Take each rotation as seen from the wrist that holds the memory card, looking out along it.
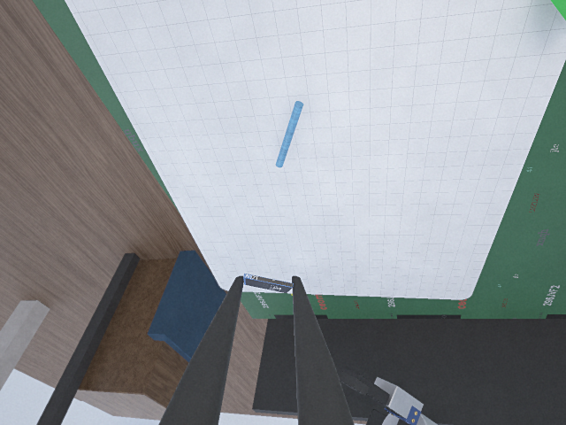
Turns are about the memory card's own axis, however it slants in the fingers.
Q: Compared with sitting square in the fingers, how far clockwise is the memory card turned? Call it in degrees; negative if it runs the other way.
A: 11
